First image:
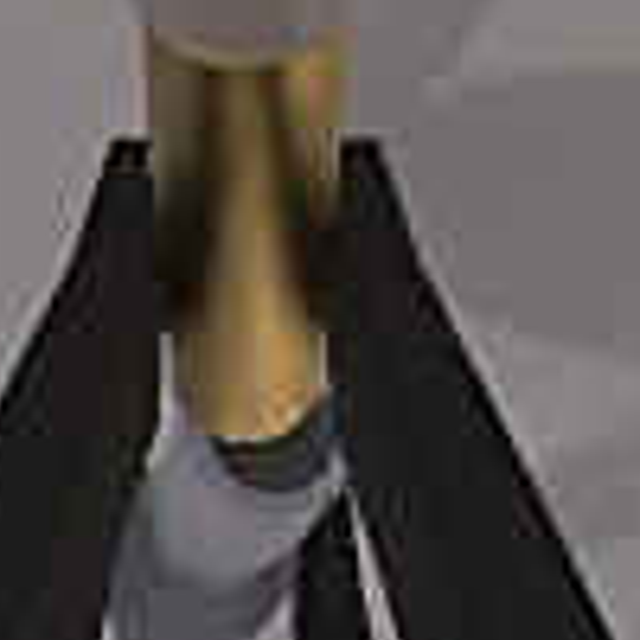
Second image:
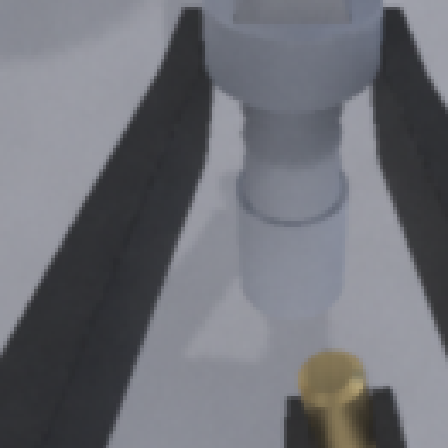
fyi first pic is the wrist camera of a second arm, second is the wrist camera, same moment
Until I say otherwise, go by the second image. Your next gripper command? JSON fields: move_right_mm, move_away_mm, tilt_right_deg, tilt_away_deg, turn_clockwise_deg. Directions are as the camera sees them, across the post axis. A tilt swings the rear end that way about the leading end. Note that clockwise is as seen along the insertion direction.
{"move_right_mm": 1.7, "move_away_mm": -5.5, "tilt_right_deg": -11, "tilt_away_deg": -2, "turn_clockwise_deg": 0}
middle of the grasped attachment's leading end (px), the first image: (273, 431)
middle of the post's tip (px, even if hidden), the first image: (245, 381)
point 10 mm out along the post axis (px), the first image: (245, 423)
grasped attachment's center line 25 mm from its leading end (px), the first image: (232, 497)
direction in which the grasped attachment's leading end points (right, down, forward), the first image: [0.18, -0.43, -0.88]
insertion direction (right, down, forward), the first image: [0.00, -0.50, -0.87]
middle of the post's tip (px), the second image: (329, 372)
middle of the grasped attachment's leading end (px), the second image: (292, 280)
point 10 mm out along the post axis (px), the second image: (321, 344)
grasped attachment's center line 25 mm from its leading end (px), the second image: (292, 178)
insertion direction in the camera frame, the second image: [0.16, 0.77, 0.62]
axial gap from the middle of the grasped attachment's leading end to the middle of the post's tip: 24 mm
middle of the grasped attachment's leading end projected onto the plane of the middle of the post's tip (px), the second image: (314, 352)
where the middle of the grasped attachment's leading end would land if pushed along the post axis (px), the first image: (276, 331)
